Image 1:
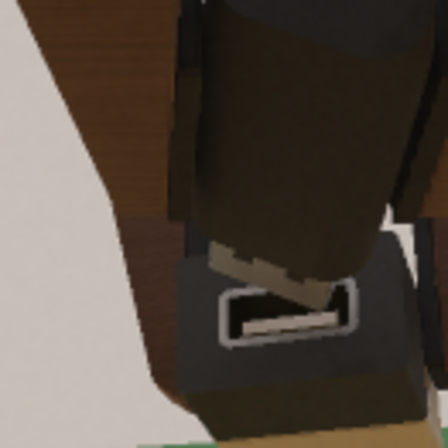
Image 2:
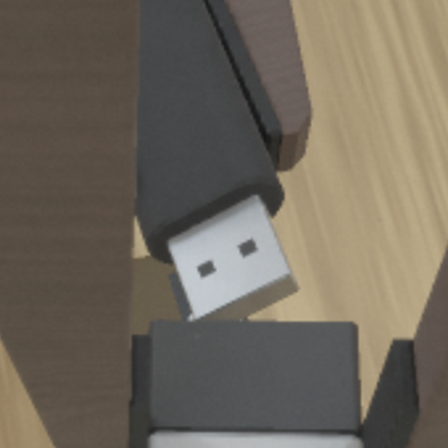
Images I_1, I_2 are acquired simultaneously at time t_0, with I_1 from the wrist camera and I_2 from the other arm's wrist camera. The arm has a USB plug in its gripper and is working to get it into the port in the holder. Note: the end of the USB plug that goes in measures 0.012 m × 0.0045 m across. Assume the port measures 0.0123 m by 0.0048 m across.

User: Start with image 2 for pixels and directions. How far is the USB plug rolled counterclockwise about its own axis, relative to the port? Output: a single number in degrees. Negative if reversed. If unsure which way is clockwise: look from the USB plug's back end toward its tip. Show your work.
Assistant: Across its tip, its midline runs from (201,329) to (296,282)
Matched to the port, that would run from (198,319) to (297,293)
So it's rolled about 24° clockwise
=> -24
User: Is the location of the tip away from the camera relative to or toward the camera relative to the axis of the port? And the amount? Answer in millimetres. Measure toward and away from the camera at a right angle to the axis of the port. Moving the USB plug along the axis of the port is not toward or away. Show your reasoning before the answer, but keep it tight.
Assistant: Image 2: tip at (248,306), port at (246,354)
Image 1: tip at (273,272), port at (287,311)
Let g be the gap along the axis, d the offset away from image 2's camera, and s the offset to the right in image 2
s ≈ 0.3 mm
In image 2 it looks 5.4 mm out along the axis: 0.88 g - 0.47 d = 5.4
In image 1 it looks 4.0 mm out along the axis: 0.49 g - 0.77 d + 0.41 s = 4.0
Solving: g = 5.2 mm, d = -1.7 mm
=> 1.7 mm toward
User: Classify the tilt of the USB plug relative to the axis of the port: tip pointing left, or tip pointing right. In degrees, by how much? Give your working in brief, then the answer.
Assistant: Tip at (248,306)
30 mm back along its center line: (172,112)
If it were straight, that would be at (244,92)
The difference has a component of 72.9 px left
At about 8.12 px/mm, that's 72.9 / 8.12 = 9.0 mm
Its back end leans asin(9.0 / 30) = 17° that way, so its tip points right
=> 17° right
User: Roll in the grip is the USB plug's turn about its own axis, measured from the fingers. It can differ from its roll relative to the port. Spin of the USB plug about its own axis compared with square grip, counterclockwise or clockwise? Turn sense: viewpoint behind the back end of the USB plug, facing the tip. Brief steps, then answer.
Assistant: Across its tip, its midline runs from (201,329) to (296,282)
Square in the fingers, that would run from (198,319) to (297,293)
So it's rolled about 24° clockwise
=> Clockwise
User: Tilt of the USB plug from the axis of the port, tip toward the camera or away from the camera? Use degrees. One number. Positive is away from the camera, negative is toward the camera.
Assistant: -2
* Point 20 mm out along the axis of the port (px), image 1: (237,215)
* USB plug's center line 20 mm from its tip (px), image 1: (290,177)
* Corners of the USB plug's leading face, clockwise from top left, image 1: (225,231), (340,275), (323,314), (208,268)
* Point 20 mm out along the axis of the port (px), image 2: (244,206)
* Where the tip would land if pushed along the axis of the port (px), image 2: (249,346)
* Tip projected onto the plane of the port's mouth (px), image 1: (285,295)
